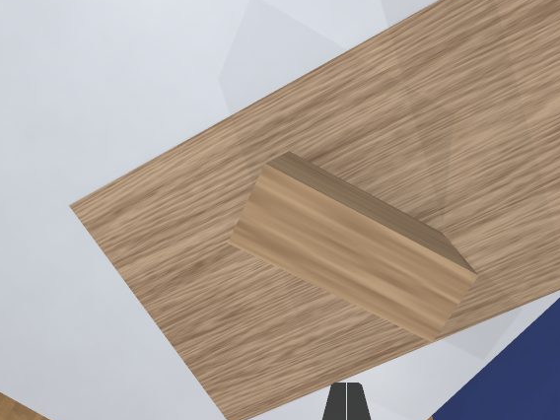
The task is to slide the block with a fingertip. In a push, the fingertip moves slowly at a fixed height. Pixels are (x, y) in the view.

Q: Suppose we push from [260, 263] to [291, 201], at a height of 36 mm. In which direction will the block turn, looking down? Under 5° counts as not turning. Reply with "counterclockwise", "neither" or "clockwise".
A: clockwise
